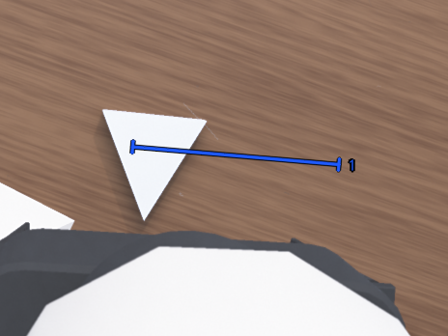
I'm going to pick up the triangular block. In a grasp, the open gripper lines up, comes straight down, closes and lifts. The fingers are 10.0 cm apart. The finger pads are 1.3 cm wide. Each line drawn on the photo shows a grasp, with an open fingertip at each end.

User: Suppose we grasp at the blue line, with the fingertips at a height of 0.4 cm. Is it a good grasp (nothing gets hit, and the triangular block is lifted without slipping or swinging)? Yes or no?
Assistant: No
